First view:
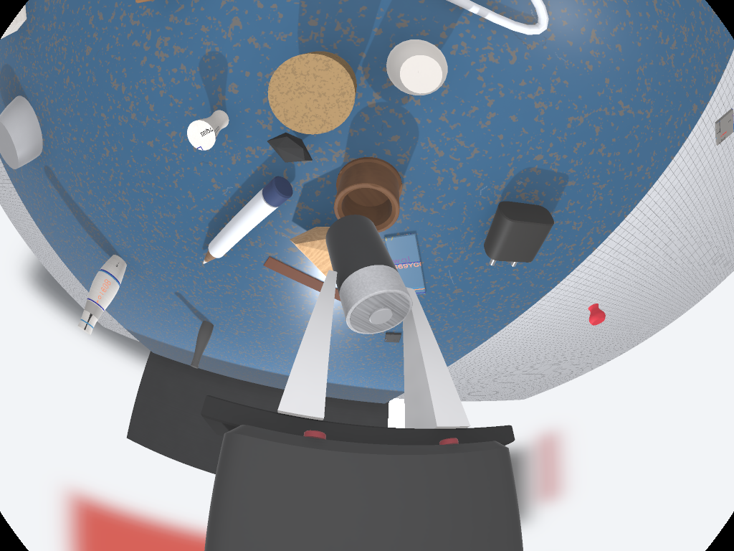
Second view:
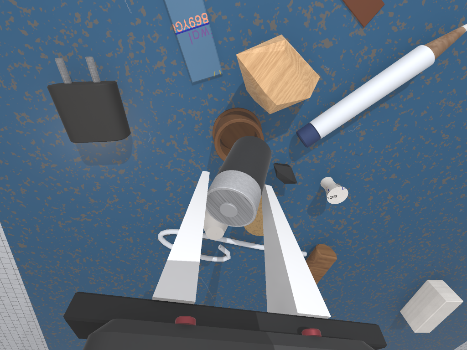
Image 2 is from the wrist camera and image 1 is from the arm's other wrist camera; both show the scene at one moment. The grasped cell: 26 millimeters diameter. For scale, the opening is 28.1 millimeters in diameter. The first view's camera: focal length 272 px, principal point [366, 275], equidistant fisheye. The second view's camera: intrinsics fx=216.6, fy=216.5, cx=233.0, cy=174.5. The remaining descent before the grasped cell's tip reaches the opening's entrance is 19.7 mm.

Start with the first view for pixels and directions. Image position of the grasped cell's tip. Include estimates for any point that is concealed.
[351, 236]
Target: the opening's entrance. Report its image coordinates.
[366, 210]
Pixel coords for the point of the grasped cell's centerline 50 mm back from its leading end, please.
[380, 314]
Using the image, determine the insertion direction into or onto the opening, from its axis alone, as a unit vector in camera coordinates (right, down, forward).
[0.07, -0.80, 0.60]
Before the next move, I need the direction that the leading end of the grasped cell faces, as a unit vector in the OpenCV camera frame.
[-0.26, -0.68, 0.68]
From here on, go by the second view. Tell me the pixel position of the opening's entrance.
[239, 143]
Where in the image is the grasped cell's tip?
[251, 153]
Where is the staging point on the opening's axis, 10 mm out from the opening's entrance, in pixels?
[240, 149]
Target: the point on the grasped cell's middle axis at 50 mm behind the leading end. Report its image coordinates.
[229, 208]
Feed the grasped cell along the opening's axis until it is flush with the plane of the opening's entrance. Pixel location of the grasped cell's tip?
[248, 142]
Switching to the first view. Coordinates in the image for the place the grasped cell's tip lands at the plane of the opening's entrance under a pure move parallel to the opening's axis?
[355, 211]
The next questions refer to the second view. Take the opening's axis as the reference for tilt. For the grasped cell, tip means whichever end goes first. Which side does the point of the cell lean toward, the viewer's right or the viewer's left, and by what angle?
The viewer's right, 20°
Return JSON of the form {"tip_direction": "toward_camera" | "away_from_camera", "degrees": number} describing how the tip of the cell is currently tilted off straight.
{"tip_direction": "toward_camera", "degrees": 3}
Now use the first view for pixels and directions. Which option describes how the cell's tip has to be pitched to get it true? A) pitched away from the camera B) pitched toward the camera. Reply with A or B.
B
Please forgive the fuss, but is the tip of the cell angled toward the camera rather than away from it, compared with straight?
No
